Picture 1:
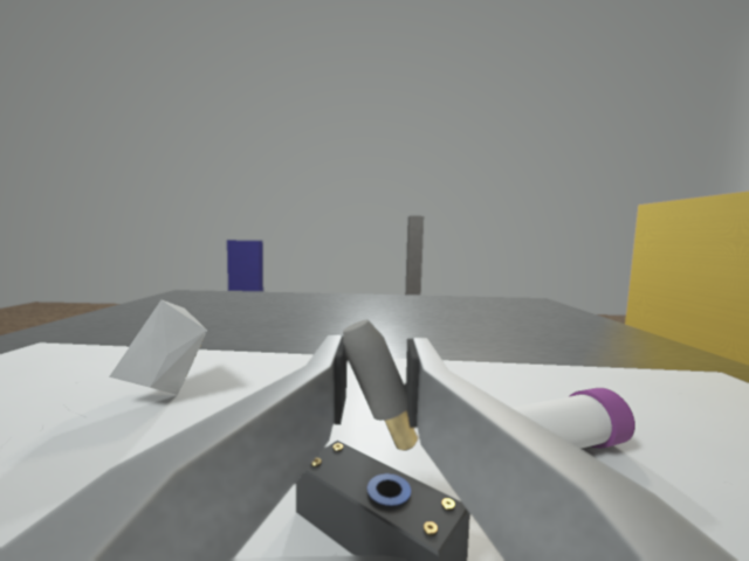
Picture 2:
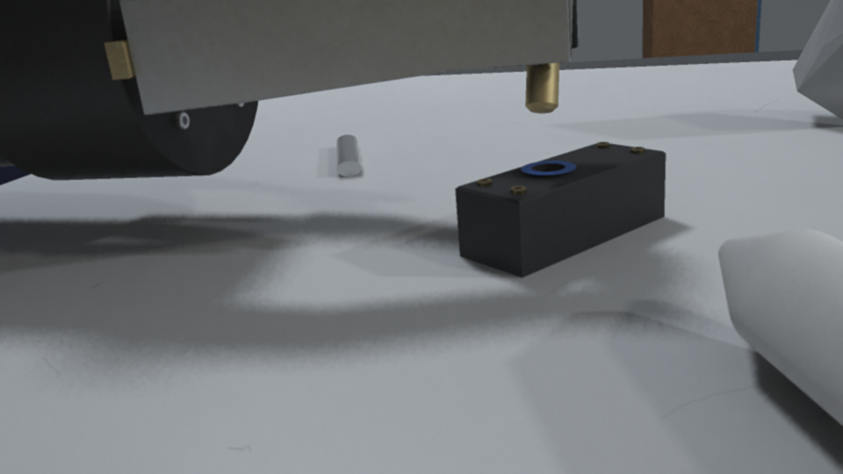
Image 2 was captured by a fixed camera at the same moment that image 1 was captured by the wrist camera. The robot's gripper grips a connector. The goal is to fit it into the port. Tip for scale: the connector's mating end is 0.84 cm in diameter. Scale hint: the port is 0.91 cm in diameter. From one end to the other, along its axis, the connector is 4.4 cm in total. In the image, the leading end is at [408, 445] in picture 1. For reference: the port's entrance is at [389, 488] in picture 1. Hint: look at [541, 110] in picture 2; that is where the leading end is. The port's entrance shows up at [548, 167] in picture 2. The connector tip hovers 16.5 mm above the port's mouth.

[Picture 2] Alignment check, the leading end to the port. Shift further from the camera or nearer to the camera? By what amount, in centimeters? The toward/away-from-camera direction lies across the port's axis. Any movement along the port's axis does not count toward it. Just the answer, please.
0.57 cm further
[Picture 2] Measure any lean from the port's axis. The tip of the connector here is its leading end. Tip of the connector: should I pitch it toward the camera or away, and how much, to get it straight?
Away, 24°
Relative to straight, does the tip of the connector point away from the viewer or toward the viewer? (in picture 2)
toward
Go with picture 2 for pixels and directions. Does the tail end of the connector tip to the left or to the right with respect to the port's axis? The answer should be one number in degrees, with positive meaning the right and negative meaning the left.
4
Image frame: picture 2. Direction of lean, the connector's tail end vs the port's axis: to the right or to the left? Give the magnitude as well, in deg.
4 degrees right
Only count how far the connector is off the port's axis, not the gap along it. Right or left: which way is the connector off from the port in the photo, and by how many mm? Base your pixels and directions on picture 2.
Left, 1.4 mm
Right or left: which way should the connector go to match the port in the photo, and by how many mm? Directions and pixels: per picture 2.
Right, 1.4 mm
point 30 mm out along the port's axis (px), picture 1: [391, 405]
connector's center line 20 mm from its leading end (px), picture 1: [384, 391]
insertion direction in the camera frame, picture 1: [-0.02, 0.99, 0.12]
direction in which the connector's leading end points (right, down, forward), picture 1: [0.39, 0.92, 0.08]
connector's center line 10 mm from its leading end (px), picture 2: [542, 72]
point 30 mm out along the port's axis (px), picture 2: [545, 54]
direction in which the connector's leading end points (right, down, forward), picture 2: [-0.04, 1.00, -0.07]
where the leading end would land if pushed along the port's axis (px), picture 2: [543, 173]
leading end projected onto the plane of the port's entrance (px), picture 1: [406, 490]
